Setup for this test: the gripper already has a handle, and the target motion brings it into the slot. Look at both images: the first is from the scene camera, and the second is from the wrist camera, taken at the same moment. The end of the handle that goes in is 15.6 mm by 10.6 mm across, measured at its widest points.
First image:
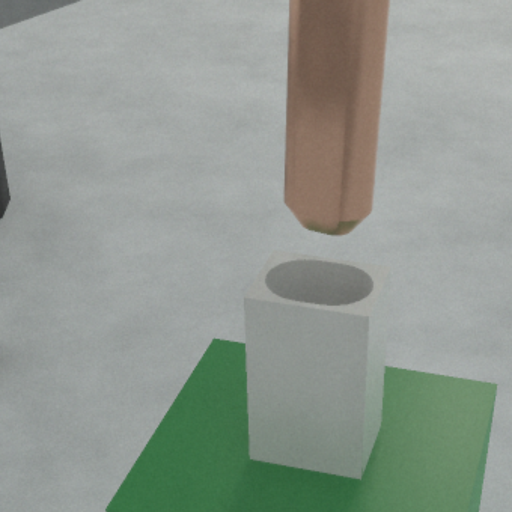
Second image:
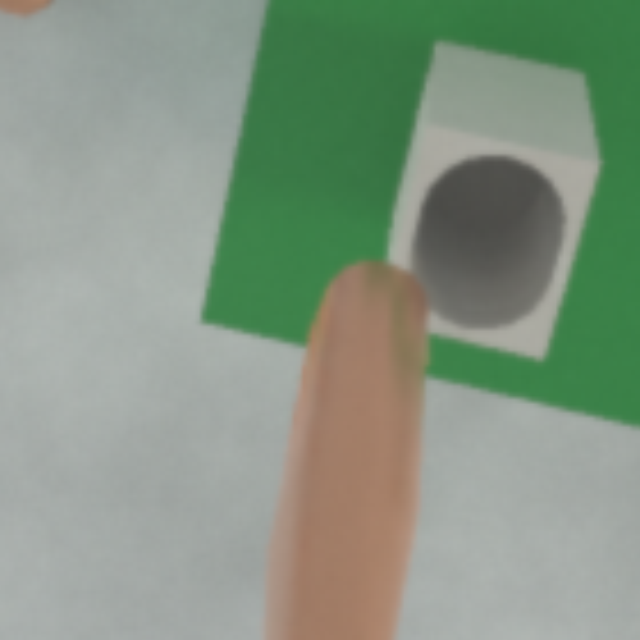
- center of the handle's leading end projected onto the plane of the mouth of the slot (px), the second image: (378, 254)
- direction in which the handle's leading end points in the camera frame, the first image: [-0.05, 0.78, 0.62]

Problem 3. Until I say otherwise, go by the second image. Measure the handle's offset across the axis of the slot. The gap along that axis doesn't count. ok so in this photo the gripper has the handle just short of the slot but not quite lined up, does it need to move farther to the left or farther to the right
farther to the right
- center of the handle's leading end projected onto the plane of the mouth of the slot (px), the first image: (325, 315)
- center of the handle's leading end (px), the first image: (326, 225)

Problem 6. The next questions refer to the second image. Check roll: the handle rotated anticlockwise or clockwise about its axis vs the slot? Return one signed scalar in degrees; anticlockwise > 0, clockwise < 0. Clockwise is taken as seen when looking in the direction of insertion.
-8.6

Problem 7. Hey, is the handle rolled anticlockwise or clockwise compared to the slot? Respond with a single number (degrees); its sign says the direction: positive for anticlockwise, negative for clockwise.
-8.6
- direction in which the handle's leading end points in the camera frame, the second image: [0.17, -0.36, 0.92]

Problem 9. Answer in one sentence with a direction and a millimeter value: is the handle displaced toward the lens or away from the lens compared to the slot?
It is displaced 2 mm away from the lens.

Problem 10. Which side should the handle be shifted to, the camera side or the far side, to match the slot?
The camera side, 2 mm.
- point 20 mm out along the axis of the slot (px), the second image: (486, 310)
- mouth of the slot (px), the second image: (486, 243)
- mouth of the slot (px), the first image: (319, 281)
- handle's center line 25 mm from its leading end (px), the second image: (355, 422)

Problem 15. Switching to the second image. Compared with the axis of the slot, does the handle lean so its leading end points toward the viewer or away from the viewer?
toward
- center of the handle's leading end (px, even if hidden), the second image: (369, 313)
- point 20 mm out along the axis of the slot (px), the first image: (320, 184)

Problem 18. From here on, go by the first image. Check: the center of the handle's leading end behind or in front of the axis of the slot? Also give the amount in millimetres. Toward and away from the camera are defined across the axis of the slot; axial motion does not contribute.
12 mm in front
